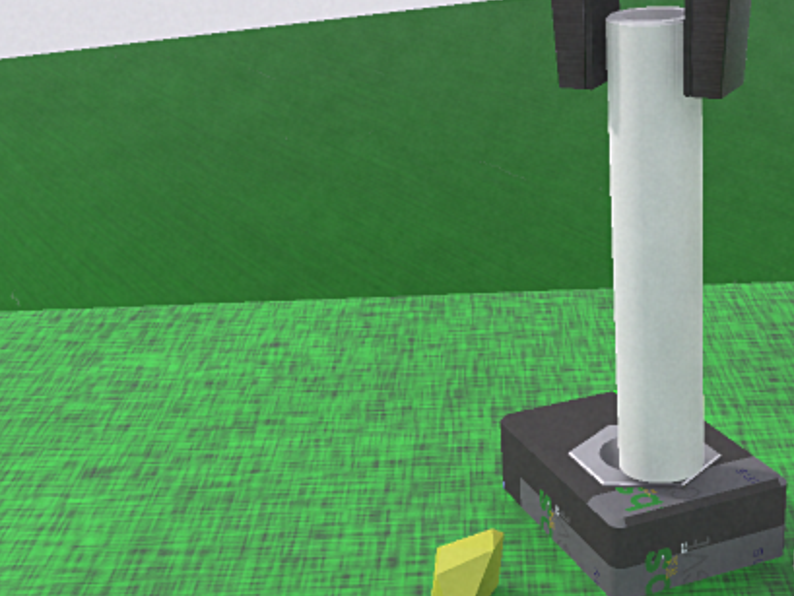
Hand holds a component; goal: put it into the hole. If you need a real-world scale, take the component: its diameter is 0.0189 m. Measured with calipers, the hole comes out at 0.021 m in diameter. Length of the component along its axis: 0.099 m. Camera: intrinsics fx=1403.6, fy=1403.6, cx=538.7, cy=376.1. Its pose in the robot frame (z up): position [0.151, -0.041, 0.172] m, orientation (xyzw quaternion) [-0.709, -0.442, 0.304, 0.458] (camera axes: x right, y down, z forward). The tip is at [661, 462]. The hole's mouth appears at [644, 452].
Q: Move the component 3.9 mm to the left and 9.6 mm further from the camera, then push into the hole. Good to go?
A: Yes. It's already straight, so go ahead.
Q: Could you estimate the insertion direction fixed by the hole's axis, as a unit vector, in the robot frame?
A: [0.00, 0.00, -1.00]
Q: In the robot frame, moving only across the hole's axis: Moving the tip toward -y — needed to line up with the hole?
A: no
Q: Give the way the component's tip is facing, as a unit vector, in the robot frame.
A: [0.00, 0.03, -1.00]
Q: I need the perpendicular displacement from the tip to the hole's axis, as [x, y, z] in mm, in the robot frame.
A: [-10.3, 1.3, 0.0]
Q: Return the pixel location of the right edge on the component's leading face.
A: [703, 462]
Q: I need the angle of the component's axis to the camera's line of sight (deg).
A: 62 degrees
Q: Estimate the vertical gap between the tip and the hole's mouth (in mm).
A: 2.3 mm
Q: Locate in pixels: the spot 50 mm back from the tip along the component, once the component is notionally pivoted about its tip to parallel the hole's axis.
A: [663, 251]
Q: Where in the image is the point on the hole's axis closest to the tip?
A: [644, 443]
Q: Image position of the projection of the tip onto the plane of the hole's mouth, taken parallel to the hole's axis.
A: [661, 471]
